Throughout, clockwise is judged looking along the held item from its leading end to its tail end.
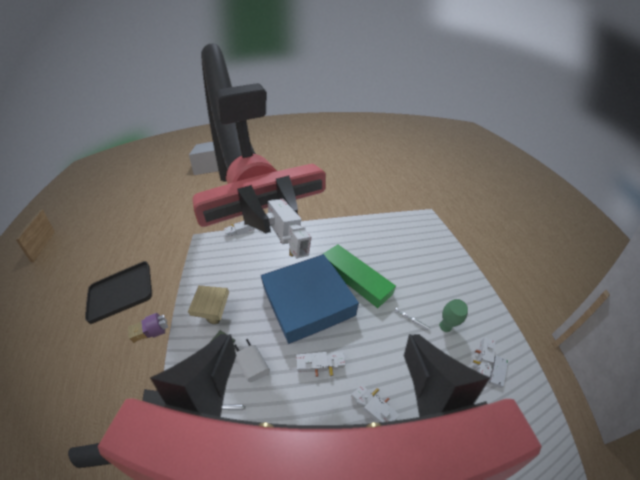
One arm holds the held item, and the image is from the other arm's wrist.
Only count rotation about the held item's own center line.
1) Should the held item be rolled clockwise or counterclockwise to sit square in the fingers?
Counterclockwise
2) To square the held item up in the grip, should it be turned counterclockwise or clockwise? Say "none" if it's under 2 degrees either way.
Counterclockwise
